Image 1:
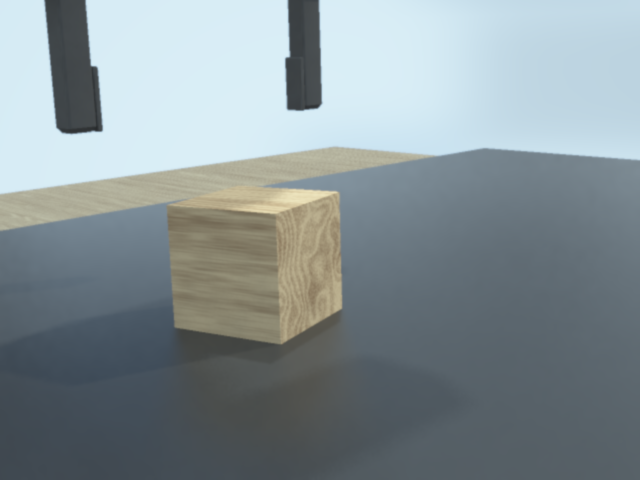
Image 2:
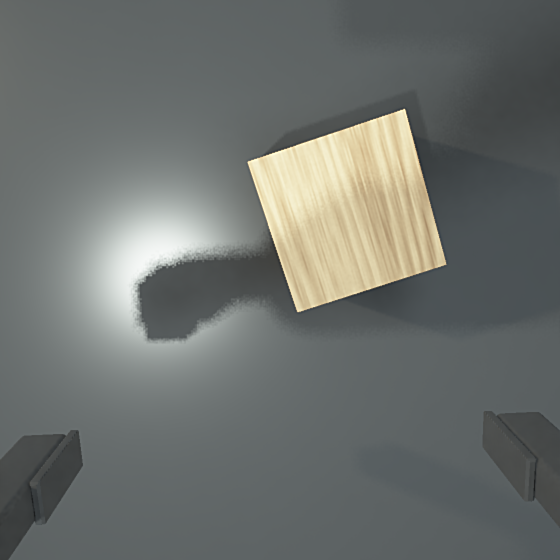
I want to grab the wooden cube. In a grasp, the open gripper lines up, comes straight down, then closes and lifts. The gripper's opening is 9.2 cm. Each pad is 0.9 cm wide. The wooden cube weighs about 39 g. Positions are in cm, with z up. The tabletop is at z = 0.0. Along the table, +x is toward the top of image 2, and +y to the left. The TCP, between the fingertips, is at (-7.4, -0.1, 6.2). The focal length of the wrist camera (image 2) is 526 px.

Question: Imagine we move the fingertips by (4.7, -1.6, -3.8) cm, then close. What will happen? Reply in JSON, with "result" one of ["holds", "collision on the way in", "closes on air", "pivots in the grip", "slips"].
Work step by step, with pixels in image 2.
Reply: Open fingertips: (172, 226) and (496, 212)
Their height above the table: 2.4 cm
Way in: clear.
The fingers overlap it by 1.6 cm from their tips.
Width at the pads: 4.3 cm
Once gripped, the pads press on it about 15° from head-on.
Weight: about 39 g
Center of mass: (339, 209), 0.2 cm horizontally from the middle of where it's gripped
The pads can hold that.
Answer: {"result": "holds"}

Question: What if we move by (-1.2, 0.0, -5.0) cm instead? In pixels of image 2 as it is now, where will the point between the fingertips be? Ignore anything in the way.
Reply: (279, 397)
